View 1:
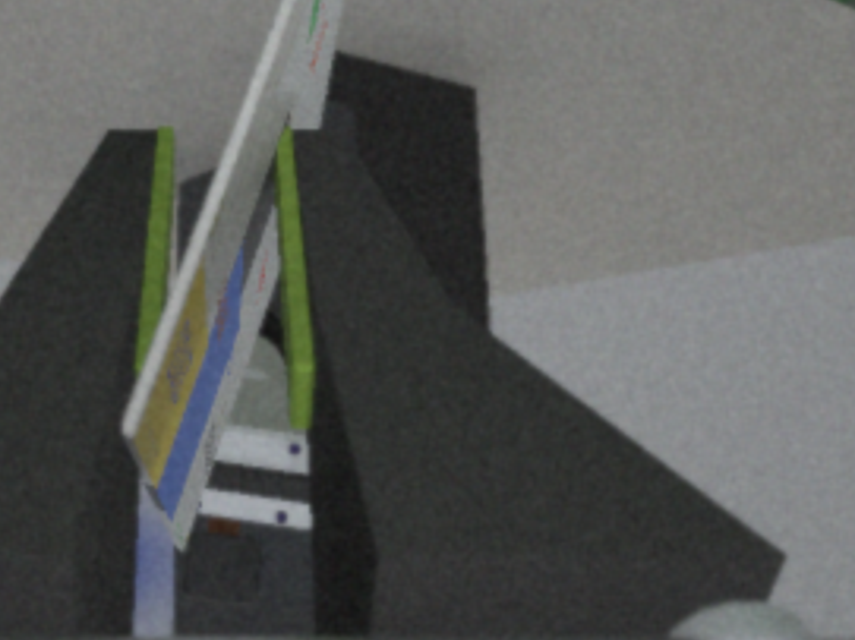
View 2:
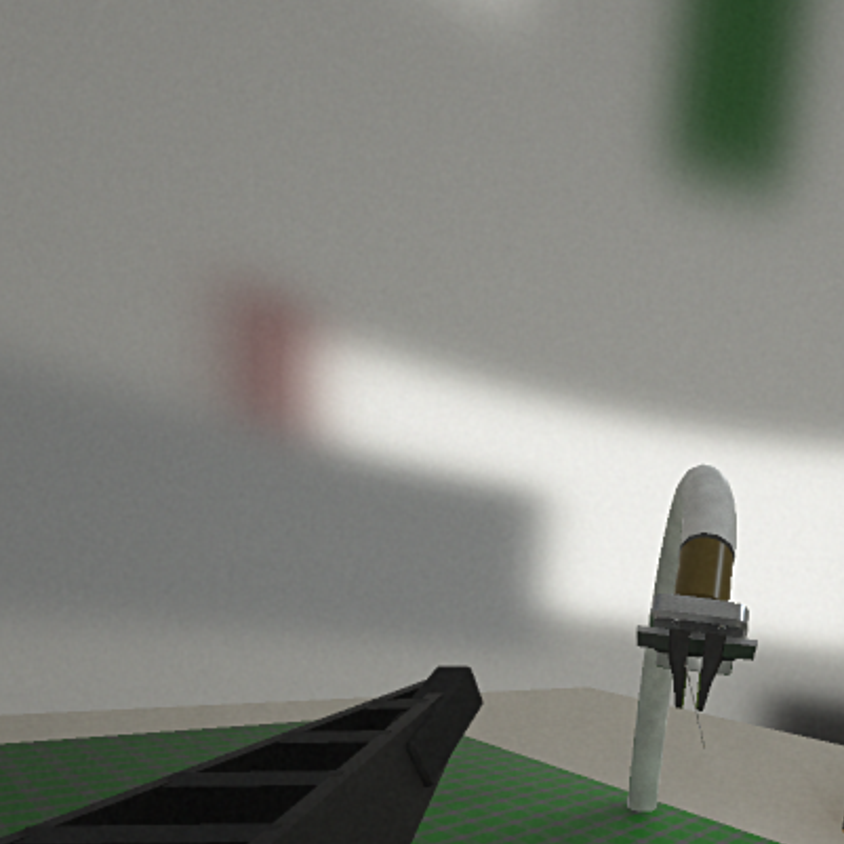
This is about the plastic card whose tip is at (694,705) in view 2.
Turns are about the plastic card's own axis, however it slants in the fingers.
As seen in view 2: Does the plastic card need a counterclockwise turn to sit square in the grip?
no
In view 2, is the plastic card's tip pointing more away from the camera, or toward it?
toward
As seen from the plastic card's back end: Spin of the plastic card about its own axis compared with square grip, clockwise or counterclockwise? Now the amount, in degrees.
clockwise, 19°
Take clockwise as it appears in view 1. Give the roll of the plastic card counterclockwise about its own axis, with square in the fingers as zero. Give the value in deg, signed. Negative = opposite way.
-19
